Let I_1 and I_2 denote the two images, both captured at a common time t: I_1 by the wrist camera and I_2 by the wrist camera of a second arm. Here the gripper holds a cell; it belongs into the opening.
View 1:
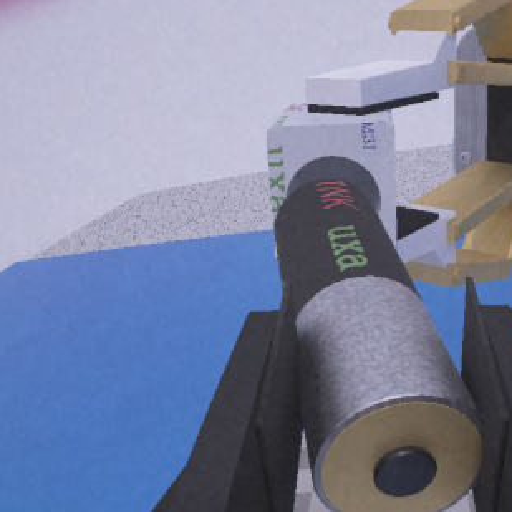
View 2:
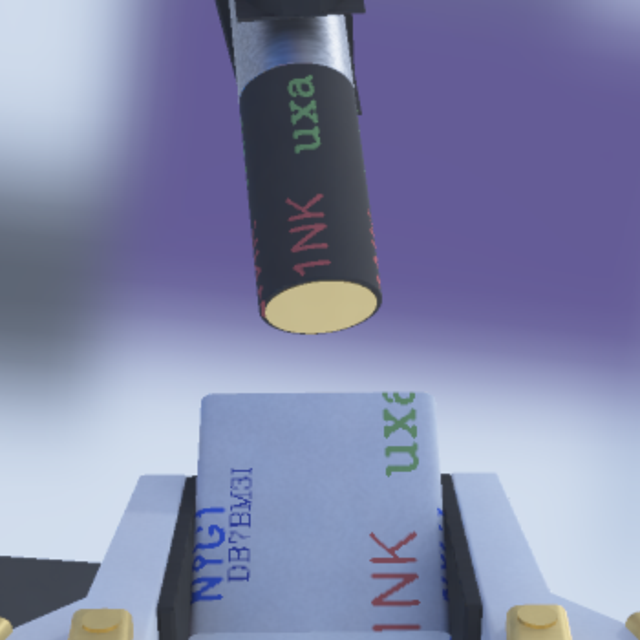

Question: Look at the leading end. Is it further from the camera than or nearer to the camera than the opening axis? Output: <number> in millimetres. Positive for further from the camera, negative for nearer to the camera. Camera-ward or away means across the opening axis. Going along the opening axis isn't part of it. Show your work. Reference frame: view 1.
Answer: View 1: leading end at [326, 227], opening at [333, 202]
View 2: leading end at [321, 308], opening at [306, 444]
Let g be the gap along the axis, d the offset away from view 1's camera, and s the offset to the right in view 1
s ≈ -0.5 mm
In view 1 it looks 5.1 mm out along the axis: 0.28 g + 0.96 d = 5.1
In view 2 it looks 23.0 mm out along the axis: 0.86 g - 0.13 d + 0.5 s = 23.0
Solving: g = 26.7 mm, d = -2.5 mm
Answer: -2.5
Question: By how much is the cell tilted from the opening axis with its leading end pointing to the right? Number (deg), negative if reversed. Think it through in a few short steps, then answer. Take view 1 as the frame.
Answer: Leading end at [326, 227]
50 mm back along its center line: [371, 369]
If it were straight, that would be at [302, 343]
The difference has a component of 73.4 px to the right
At about 7.38 px/mm, that's 73.4 / 7.38 = 9.9 mm
Its tail end leans asin(9.9 / 50) = 11° that way, so its leading end points to the left
Answer: -11
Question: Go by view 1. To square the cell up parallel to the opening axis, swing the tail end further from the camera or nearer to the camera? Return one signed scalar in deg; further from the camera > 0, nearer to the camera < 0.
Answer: -3
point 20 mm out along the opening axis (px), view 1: [328, 228]
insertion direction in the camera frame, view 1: [0.00, -0.40, 0.92]
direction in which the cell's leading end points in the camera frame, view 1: [-0.18, -0.48, 0.86]
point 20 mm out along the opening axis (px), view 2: [306, 341]
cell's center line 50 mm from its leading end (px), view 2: [293, 65]
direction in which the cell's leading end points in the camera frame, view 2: [0.11, 0.93, -0.35]
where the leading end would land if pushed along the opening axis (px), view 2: [322, 444]
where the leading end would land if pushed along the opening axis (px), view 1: [333, 192]
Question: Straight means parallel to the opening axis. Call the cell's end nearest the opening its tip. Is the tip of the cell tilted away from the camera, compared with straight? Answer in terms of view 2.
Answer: Yes
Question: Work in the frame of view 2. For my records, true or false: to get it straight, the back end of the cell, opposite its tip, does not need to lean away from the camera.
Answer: False
